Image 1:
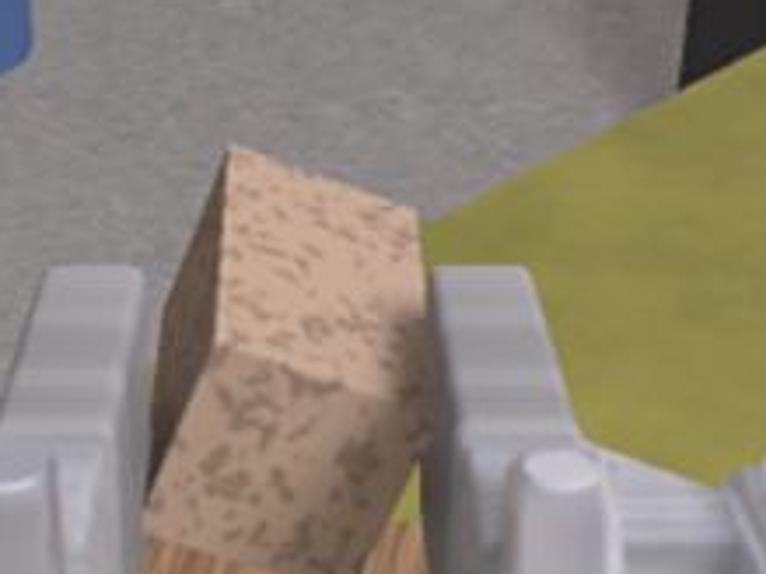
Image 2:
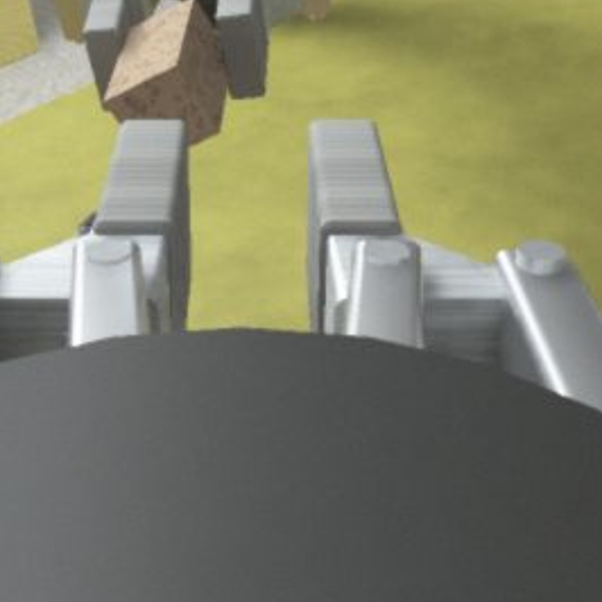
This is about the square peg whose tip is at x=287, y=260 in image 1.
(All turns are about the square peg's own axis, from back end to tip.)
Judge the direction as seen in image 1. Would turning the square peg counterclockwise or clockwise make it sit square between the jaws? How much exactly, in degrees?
21° counterclockwise
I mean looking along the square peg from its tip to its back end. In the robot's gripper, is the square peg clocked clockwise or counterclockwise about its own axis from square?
Counterclockwise
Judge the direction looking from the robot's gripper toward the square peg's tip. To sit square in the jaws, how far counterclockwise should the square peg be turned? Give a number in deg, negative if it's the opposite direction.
+21
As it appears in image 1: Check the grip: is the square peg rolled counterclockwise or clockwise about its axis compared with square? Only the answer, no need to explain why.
Clockwise
